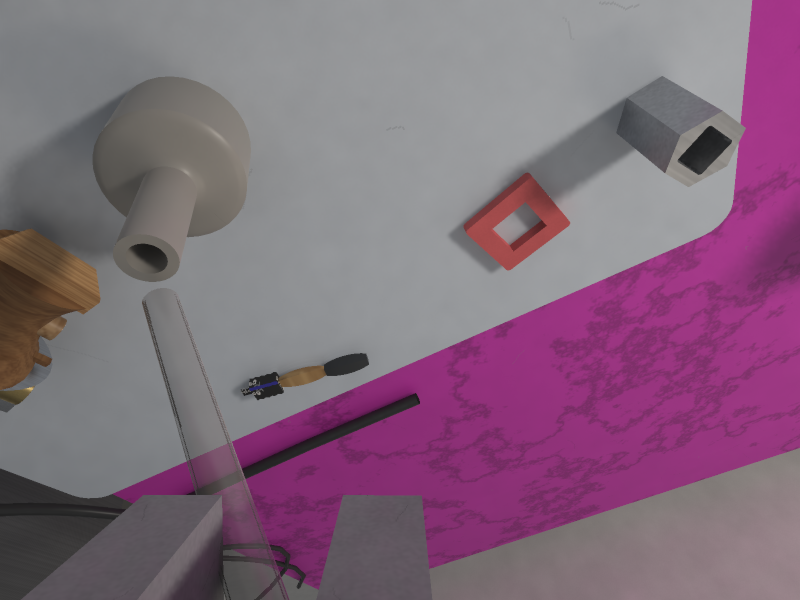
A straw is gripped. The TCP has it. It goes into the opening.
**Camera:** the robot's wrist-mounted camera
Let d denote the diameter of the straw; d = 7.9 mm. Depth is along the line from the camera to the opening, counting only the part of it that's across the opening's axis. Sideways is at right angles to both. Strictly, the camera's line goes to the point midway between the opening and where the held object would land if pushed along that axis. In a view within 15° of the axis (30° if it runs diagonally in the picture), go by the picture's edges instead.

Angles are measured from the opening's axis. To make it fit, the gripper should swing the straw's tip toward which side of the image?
Right
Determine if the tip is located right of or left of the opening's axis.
Right
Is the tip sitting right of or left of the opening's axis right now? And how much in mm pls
5.2 mm right
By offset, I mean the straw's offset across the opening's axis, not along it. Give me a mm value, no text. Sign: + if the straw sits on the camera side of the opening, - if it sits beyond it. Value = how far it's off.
-8.7
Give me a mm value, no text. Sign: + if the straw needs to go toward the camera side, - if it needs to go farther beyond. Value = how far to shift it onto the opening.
8.7
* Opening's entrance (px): (147, 259)
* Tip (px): (161, 301)
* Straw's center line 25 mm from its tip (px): (185, 377)
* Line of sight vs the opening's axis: 40.1°
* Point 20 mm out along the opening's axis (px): (126, 321)
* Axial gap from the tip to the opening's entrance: 3.3 mm
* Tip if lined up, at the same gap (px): (143, 268)
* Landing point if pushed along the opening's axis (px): (163, 292)
